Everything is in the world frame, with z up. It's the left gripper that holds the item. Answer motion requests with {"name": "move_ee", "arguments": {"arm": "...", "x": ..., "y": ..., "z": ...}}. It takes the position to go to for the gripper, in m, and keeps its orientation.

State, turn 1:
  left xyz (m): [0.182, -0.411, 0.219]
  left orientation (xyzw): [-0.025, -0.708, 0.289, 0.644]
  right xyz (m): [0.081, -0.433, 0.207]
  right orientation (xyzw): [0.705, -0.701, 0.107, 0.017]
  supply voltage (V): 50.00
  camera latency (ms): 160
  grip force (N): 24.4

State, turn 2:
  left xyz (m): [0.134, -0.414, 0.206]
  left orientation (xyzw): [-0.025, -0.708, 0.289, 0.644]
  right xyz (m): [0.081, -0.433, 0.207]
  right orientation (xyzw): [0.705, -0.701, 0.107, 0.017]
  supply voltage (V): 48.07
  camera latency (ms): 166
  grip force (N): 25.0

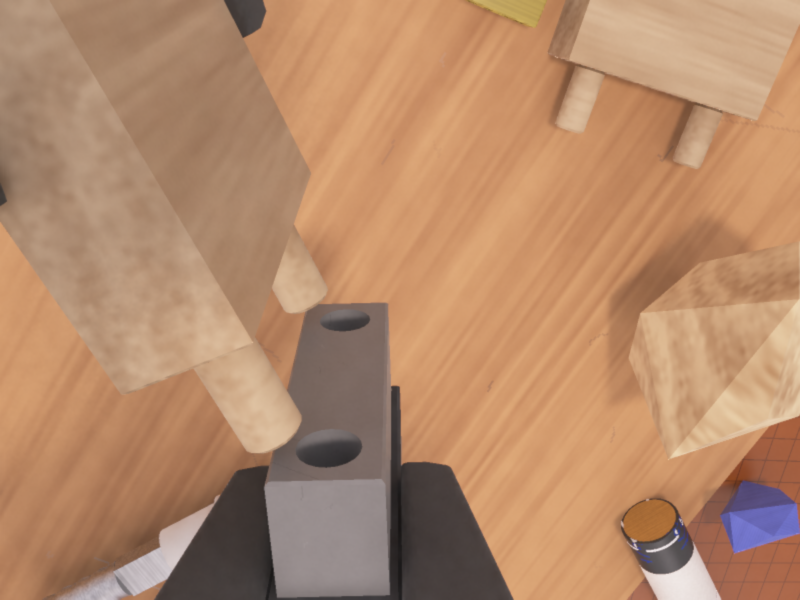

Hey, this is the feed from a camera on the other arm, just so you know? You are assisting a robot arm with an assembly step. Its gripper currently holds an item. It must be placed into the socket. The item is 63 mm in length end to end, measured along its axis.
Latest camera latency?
166 ms
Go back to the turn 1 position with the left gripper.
{"name": "move_ee", "arguments": {"arm": "left", "x": 0.182, "y": -0.411, "z": 0.219}}
